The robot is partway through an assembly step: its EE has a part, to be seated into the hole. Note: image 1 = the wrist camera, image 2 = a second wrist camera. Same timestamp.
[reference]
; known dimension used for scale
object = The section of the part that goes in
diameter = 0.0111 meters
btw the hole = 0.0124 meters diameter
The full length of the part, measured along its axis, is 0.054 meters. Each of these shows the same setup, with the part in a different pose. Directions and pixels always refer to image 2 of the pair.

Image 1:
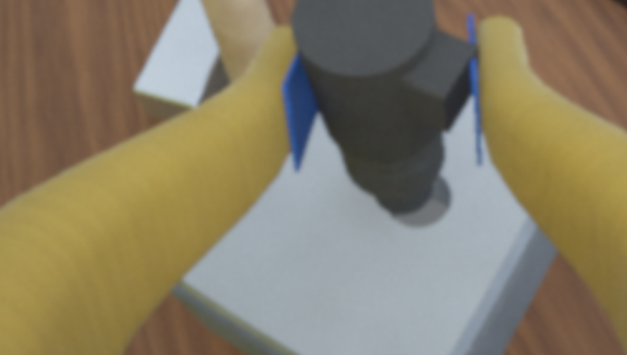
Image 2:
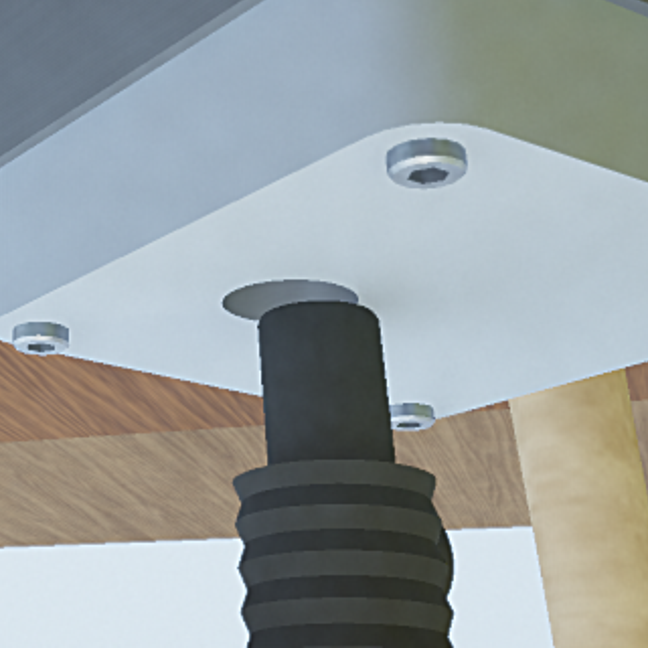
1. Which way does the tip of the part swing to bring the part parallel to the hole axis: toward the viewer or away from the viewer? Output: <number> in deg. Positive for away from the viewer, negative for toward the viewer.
0

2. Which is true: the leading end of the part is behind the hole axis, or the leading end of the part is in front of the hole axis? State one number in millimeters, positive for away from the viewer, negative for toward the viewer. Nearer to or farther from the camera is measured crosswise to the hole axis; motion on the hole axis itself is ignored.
1.8

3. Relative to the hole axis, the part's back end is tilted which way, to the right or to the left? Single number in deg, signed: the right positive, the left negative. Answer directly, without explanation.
0
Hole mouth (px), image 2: (289, 302)
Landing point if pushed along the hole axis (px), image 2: (316, 307)

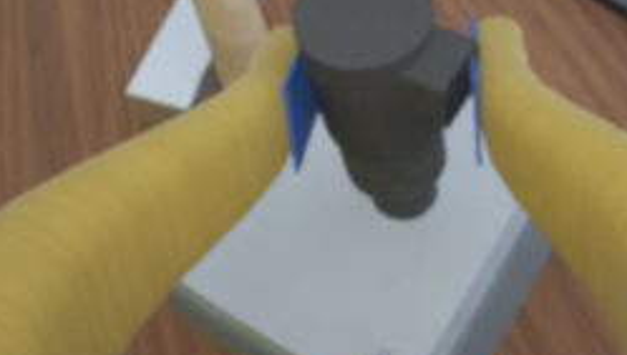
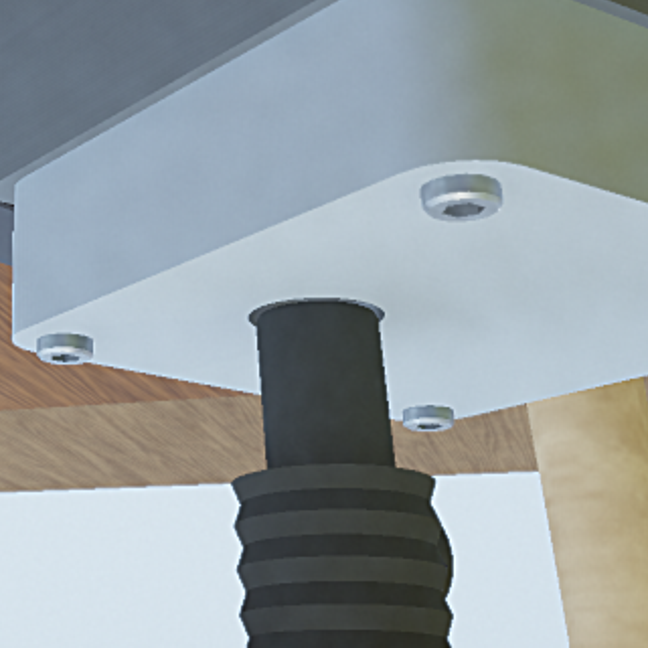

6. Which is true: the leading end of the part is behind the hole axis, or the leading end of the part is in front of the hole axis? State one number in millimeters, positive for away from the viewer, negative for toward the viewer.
-0.6

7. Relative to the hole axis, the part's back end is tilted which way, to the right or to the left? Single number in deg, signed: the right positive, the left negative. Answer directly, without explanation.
0
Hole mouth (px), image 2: (315, 317)
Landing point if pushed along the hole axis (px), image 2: (316, 315)

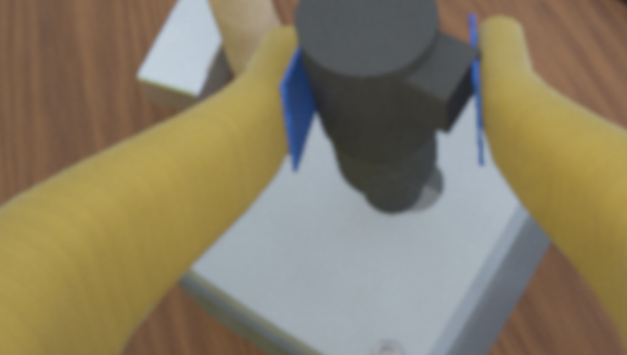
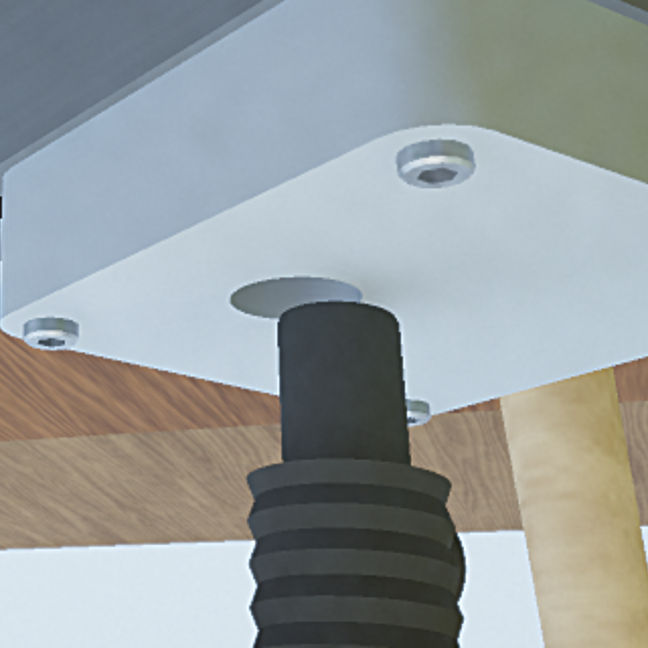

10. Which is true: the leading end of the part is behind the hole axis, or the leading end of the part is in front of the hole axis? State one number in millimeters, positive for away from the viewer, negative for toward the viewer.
-1.5

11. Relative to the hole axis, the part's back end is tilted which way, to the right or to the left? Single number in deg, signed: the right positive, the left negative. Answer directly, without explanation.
-2
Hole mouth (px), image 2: (295, 298)
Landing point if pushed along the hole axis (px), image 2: (334, 292)

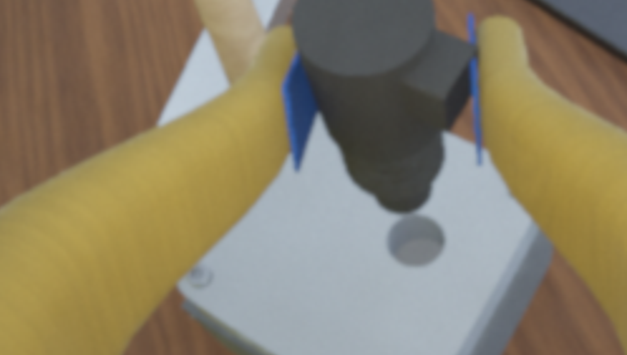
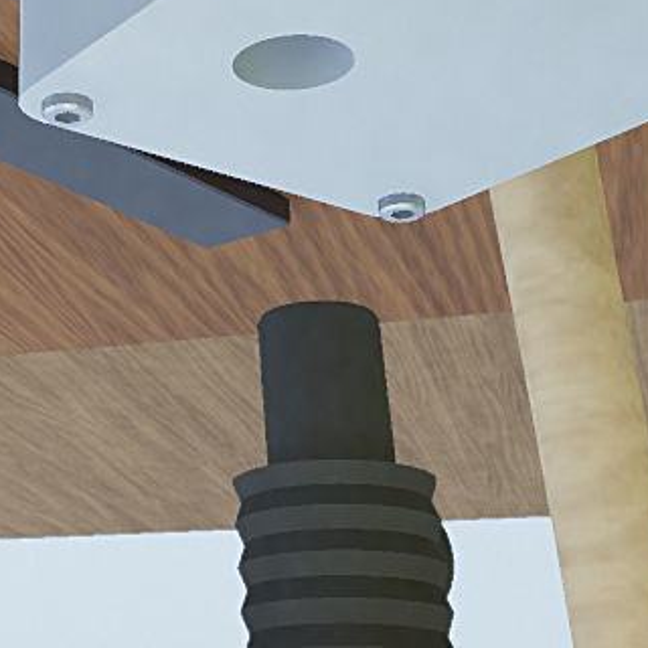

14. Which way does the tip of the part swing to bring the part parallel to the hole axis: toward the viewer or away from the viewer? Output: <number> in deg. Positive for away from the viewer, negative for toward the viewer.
0

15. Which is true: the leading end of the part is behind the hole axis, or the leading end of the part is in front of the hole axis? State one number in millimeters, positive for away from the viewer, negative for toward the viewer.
0.0

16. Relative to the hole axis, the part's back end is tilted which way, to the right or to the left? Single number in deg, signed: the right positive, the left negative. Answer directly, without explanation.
0
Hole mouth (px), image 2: (293, 63)
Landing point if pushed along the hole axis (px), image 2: (293, 63)

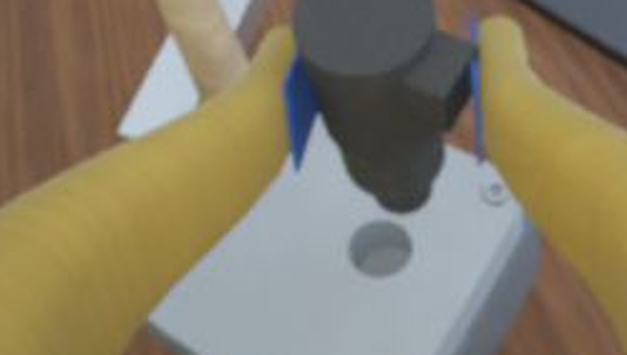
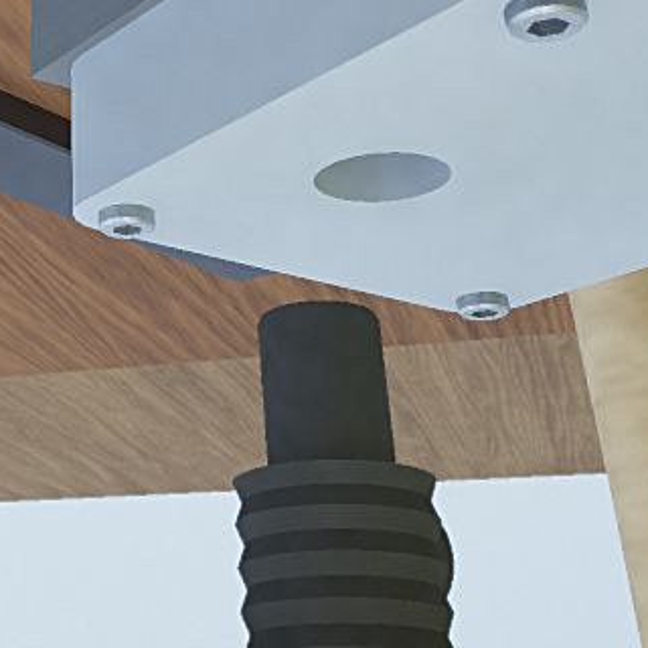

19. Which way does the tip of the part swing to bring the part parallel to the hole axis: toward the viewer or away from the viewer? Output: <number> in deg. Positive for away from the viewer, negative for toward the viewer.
-2

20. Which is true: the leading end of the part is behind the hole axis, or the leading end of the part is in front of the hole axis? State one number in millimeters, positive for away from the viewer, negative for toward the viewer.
5.8

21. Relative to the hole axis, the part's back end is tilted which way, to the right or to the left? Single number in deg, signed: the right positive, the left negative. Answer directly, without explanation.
0
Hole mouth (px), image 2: (381, 178)
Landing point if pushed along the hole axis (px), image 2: (306, 205)
